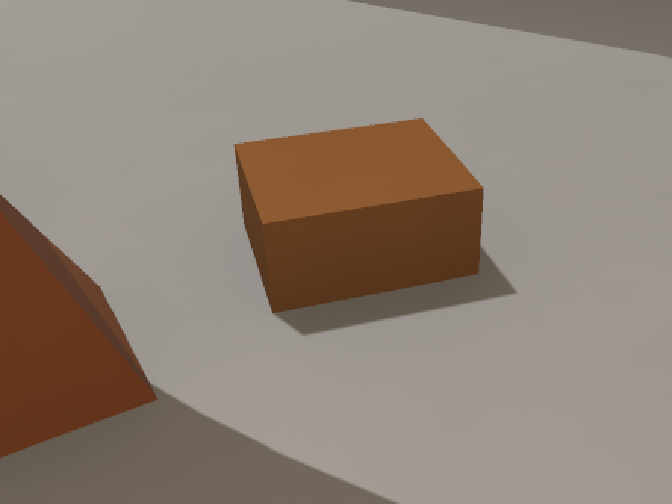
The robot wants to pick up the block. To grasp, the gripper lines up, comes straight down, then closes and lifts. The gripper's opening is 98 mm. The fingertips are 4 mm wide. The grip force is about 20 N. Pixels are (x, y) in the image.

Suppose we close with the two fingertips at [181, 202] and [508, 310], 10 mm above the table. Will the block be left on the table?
Yes
